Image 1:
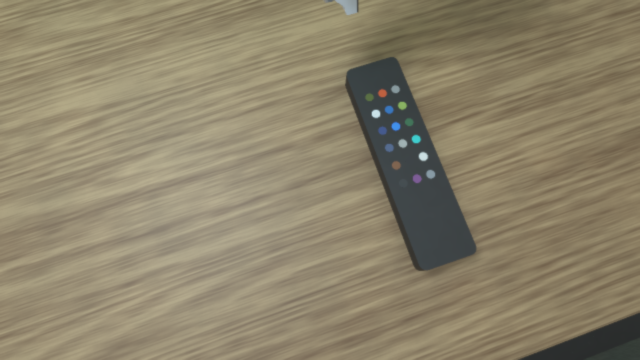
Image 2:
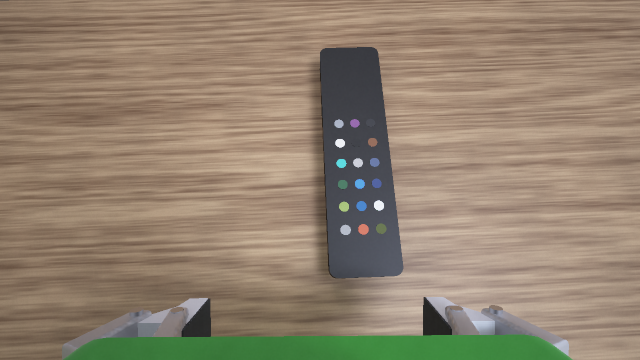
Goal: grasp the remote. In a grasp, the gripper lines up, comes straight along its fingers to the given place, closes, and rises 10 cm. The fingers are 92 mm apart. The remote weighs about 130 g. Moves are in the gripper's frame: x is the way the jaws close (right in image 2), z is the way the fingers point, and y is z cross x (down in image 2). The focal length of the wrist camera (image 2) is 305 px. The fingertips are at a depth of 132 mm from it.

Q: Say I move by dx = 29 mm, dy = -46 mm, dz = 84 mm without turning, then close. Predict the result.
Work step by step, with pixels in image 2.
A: Open fingertips: (292, 196) and (423, 195)
Their height above the table: 17 mm
Way in: clear.
The fingers overlap it by 6 mm from their tips.
Width at the pads: 47 mm
Once gripped, the pads press on it head-on.
Weight: about 130 g
Center of mass: (355, 152)
The pads can hold that.
Answer: It's held firmly, and lifts cleanly.

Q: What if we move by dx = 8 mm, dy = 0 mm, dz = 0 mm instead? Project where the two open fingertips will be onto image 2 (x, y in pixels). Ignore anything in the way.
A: (229, 319) and (441, 317)

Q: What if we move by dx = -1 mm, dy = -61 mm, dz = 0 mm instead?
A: (207, 178) and (422, 177)

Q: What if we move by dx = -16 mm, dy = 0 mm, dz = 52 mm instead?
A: (214, 277) and (366, 276)

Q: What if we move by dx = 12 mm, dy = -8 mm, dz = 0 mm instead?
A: (238, 300) and (451, 298)
